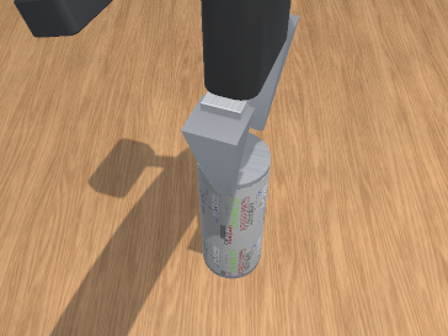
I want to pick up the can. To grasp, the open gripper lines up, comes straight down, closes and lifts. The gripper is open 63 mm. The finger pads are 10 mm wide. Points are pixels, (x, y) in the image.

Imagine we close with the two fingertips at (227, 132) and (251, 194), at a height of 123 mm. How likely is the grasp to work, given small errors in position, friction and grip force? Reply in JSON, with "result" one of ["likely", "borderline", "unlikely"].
{"result": "likely"}
